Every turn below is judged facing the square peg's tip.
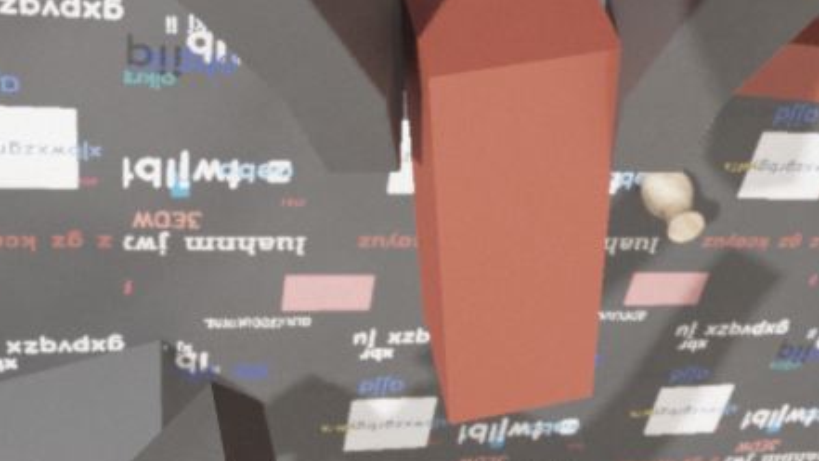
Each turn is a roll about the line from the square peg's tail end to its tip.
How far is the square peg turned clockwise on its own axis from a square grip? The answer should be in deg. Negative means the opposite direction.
13
